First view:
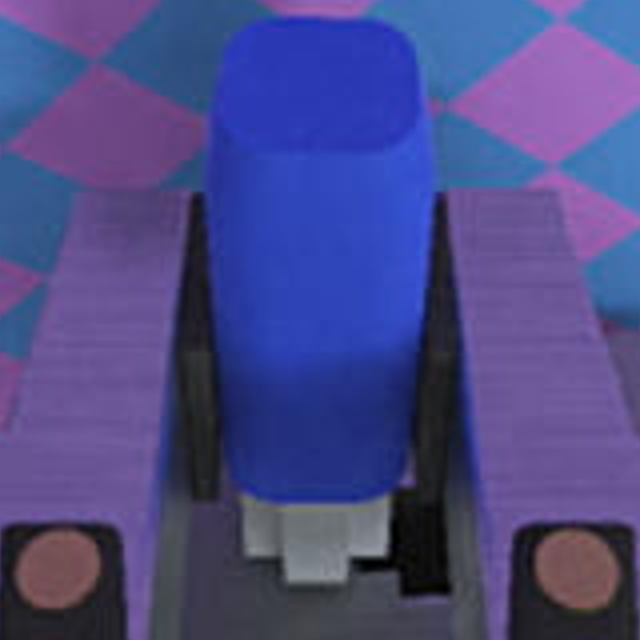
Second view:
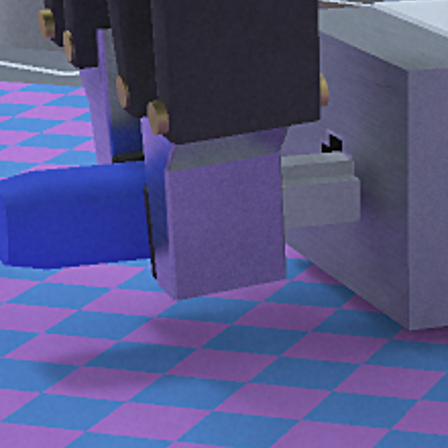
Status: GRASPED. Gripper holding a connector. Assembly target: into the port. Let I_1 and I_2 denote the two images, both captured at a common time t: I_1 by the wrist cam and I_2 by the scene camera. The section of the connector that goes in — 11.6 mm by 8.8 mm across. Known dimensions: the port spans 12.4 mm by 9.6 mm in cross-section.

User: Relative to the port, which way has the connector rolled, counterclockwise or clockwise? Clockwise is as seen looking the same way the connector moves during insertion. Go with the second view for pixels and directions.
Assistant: Clockwise
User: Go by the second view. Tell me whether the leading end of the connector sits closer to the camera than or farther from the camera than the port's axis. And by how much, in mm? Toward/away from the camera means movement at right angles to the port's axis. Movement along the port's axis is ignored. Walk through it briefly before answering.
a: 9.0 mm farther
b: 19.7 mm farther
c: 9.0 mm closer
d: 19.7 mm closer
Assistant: The second view: tip at [347, 189], port at [335, 172]
The first view: tip at [316, 517], port at [426, 526]
Let g be the gap along the axis, d the offset away from the second view's camera, and s the offset downward in the second view
s ≈ 2.8 mm
In the second view it looks -1.5 mm out along the axis: 0.94 g + 0.34 d = -1.5
In the first view it looks -9.3 mm across the axis (right is positive): 0.89 d - 0.46 s = -9.3
Solving: g = 1.7 mm, d = -9.0 mm
So: c
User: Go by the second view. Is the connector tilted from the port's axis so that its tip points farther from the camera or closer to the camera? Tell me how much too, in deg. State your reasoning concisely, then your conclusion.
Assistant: If it were straight, the connector would be seen about 70° from end-on
It's seen about 70° from end-on
Its rear end leans 70 - 70 = 0°
So: 0°
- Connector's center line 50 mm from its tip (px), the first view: [319, 131]
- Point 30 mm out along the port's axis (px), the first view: [449, 328]
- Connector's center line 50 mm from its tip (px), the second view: [28, 221]
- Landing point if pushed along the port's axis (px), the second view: [357, 188]
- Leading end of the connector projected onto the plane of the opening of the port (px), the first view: [315, 527]
